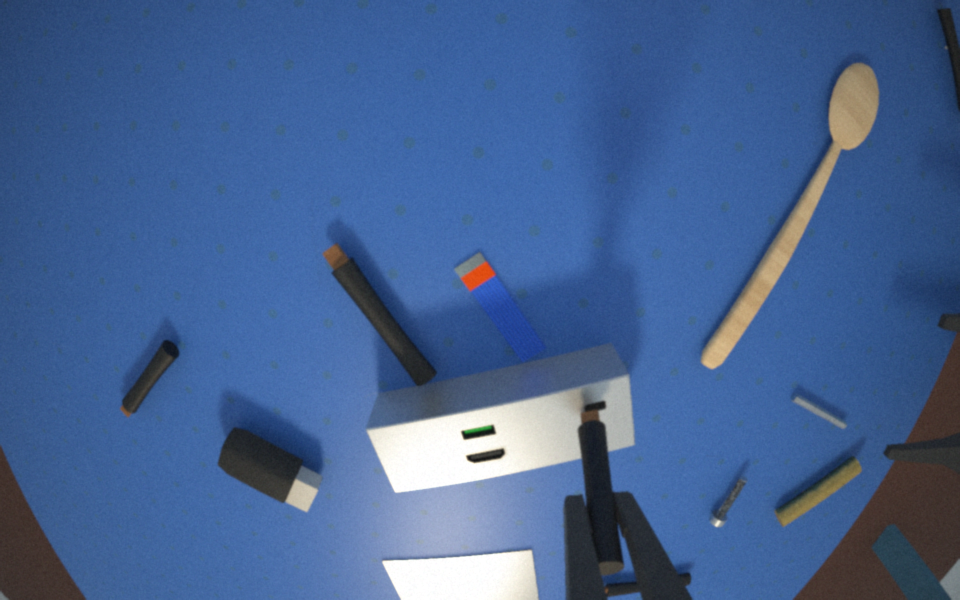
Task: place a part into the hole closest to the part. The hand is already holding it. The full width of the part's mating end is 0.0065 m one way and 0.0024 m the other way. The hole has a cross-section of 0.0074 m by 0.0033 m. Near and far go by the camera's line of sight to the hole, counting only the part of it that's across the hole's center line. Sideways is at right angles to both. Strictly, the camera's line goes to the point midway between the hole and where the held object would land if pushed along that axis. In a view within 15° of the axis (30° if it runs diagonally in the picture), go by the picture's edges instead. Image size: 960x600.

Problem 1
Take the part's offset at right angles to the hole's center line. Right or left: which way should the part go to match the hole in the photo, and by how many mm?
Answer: Right, 2.6 mm
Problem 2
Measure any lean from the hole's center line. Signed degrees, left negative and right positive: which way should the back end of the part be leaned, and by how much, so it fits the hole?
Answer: +8.7°
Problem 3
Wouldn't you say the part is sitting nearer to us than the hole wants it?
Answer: No
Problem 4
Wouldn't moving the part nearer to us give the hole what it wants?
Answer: Yes
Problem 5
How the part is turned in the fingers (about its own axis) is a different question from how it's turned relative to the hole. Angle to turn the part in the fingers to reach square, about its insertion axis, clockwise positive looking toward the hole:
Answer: +17.0°
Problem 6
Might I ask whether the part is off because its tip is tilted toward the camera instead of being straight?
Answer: Yes
